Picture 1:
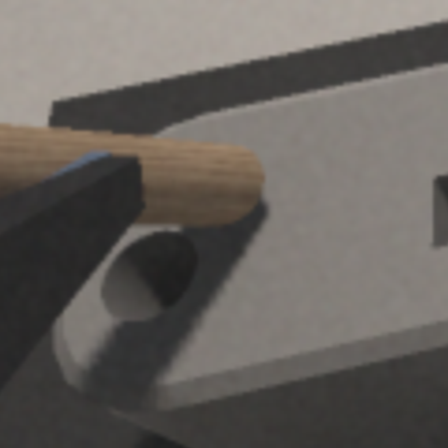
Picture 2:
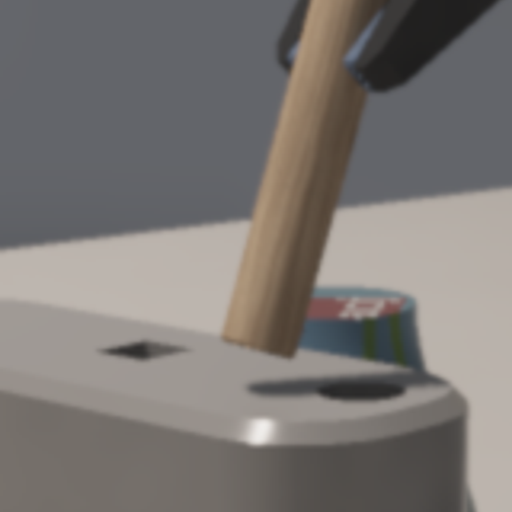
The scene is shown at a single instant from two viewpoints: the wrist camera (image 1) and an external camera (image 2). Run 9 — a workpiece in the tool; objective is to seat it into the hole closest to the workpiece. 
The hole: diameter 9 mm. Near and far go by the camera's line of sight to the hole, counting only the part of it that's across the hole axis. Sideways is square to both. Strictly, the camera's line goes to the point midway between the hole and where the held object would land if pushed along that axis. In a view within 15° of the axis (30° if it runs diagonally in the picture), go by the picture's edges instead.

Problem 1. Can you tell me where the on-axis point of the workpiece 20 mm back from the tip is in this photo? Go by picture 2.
[311, 151]
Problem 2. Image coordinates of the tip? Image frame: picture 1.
[227, 184]
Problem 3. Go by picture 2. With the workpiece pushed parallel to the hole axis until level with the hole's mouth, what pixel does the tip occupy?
[257, 389]
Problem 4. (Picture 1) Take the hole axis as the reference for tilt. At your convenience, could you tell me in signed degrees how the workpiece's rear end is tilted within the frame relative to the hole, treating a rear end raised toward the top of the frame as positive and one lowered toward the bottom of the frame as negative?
-17°
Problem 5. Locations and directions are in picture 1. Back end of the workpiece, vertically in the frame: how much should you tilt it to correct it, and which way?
17°, up
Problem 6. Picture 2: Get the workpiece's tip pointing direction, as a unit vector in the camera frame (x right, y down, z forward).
[-0.26, 0.95, 0.16]
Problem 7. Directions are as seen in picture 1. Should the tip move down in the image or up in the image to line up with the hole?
down
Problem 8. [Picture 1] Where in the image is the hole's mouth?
[149, 275]
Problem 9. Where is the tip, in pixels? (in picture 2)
[256, 350]
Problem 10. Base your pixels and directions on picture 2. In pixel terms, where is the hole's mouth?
[360, 391]
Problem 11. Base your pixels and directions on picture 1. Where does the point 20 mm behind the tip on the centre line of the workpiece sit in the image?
[102, 179]
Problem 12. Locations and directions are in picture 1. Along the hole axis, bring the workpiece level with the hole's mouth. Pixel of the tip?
[245, 199]
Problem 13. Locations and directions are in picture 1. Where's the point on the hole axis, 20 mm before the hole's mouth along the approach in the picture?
[31, 200]
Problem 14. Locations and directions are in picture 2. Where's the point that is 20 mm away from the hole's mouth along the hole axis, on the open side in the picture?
[362, 186]
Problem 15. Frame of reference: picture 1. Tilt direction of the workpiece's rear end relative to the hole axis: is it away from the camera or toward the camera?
toward
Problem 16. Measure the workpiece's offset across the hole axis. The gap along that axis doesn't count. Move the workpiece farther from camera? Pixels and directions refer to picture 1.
Yes
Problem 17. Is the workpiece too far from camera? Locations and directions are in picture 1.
No
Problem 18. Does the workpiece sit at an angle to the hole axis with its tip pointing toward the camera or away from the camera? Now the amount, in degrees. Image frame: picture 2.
toward, 12°
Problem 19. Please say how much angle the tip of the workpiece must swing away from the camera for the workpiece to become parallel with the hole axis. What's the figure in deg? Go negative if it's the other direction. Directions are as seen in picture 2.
12
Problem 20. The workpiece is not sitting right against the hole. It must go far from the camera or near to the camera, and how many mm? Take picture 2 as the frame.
Near to the camera, by 1.5 mm.
